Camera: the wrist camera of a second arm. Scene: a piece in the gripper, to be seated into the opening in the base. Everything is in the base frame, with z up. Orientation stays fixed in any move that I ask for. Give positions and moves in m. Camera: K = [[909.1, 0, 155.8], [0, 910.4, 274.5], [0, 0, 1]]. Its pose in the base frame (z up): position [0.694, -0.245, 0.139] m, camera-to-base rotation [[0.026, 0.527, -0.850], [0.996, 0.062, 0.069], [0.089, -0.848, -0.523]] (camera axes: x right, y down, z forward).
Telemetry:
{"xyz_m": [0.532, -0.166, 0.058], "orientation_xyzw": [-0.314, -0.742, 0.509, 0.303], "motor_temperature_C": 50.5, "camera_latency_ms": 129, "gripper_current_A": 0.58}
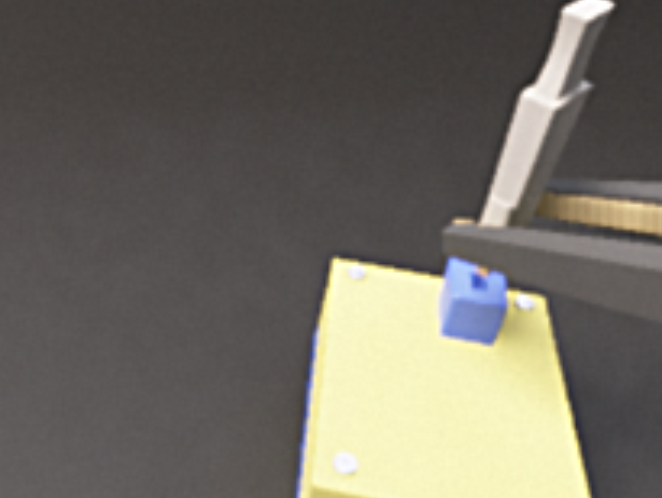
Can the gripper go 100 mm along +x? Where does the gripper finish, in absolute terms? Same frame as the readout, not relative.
[0.632, -0.166, 0.058]
